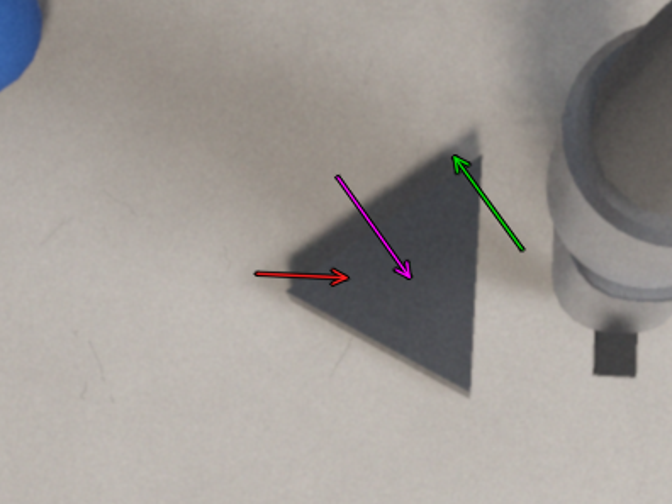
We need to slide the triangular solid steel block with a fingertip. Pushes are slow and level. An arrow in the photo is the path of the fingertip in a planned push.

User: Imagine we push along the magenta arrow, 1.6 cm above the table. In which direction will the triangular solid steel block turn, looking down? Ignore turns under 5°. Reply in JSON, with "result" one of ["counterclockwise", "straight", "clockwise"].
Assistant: {"result": "straight"}
